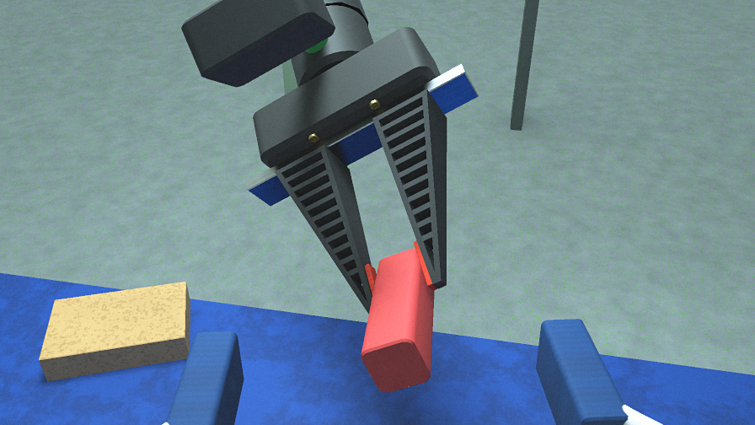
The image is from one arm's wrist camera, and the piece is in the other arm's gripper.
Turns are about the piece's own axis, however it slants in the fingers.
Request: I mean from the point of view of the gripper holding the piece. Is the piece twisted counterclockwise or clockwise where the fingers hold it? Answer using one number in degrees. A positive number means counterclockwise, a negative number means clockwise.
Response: 5.5

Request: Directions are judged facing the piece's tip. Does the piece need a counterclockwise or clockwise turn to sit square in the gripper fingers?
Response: Counterclockwise

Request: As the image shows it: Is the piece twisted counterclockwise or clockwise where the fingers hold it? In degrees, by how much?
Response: 5.5° clockwise
